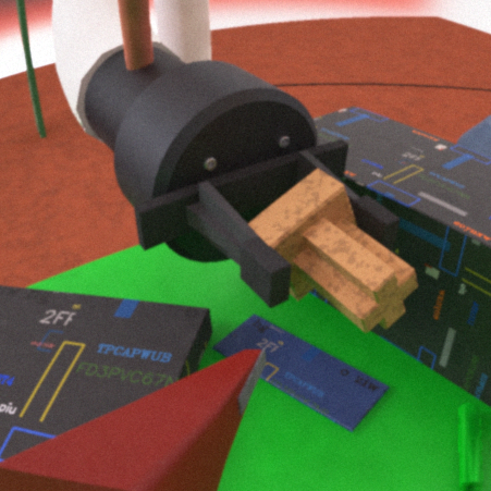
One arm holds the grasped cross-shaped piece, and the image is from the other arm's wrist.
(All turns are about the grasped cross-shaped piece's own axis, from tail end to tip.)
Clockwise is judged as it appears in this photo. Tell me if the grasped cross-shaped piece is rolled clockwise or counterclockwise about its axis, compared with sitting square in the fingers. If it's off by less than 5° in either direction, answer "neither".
counterclockwise
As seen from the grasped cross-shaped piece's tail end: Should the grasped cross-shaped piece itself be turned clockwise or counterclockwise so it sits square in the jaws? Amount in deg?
counterclockwise, 24°
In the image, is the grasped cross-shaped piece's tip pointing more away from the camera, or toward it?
toward
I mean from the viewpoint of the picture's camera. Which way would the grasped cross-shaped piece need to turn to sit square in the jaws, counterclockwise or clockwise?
clockwise
